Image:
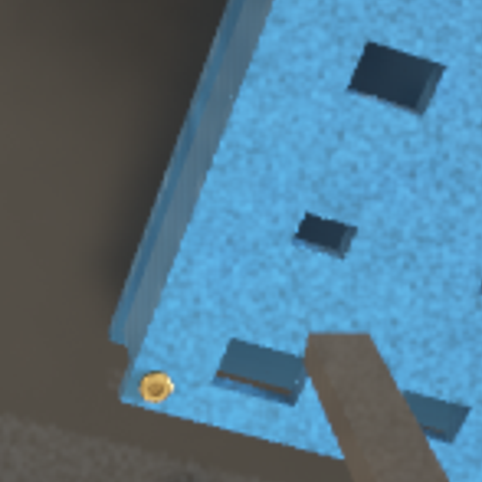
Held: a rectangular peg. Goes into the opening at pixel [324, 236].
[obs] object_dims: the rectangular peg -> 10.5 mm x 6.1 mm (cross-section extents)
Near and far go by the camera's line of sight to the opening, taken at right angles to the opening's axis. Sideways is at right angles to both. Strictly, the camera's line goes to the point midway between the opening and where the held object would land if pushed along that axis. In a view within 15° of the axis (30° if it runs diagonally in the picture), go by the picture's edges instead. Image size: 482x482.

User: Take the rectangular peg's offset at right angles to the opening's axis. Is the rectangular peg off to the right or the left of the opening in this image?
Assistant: The left
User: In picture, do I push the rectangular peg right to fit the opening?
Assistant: Yes
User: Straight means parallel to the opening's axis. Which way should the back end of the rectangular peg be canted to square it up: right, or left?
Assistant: It should be canted right.
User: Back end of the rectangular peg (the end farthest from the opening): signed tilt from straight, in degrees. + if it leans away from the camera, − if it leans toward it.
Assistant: 2°
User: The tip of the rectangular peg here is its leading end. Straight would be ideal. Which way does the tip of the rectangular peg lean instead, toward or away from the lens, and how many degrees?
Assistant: Toward the lens, 2°
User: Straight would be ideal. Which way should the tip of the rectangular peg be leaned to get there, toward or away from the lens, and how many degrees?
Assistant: Away from the lens, 2°
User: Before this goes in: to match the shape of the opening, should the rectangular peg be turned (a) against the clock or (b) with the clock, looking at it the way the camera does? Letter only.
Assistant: b
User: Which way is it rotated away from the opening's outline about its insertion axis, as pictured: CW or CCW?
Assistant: CCW
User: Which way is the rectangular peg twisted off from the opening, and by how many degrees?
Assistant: Counterclockwise, 16°
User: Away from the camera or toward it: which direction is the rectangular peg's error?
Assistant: Away from the camera.
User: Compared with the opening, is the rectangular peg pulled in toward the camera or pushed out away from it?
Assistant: Pushed out
